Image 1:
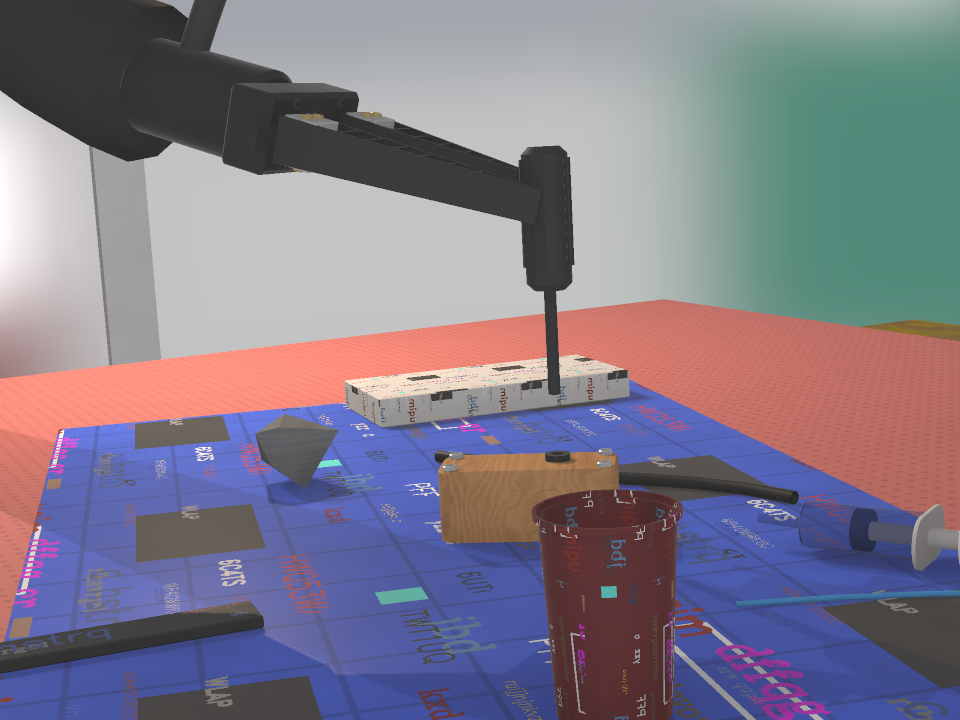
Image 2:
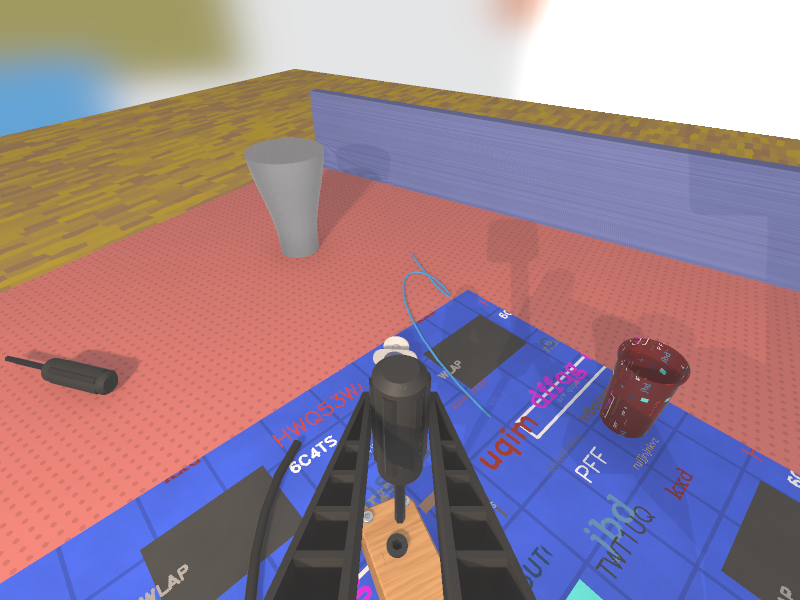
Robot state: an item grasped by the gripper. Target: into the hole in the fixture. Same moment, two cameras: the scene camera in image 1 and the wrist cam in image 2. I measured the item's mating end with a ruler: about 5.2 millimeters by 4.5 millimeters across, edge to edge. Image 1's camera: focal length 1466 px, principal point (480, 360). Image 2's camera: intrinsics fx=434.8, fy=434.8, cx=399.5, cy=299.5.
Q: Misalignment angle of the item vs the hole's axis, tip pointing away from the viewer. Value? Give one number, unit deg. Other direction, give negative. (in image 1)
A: 0

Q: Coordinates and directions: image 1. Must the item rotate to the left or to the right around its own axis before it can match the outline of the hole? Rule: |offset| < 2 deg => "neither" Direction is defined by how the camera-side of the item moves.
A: right

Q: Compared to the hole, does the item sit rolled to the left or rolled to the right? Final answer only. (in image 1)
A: left

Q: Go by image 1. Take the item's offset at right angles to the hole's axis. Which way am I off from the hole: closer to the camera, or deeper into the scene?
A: Closer to the camera.

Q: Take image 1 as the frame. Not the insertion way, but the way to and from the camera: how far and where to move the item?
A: 1 mm farther from the camera

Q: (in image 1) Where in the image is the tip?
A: (554, 394)

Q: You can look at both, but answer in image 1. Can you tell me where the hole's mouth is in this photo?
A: (557, 453)

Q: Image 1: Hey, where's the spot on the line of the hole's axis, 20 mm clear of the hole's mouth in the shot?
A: (555, 407)

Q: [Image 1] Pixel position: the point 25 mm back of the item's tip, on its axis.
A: (551, 336)

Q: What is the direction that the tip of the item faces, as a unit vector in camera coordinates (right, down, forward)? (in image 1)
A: [0.05, 0.99, 0.16]

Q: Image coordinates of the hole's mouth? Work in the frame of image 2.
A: (397, 544)

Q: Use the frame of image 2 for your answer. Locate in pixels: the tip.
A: (399, 518)

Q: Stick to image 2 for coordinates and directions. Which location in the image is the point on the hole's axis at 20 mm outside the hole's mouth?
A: (397, 526)

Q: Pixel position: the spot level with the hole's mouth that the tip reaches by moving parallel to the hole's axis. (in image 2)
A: (399, 543)

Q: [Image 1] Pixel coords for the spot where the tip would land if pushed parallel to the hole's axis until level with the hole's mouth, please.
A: (557, 454)
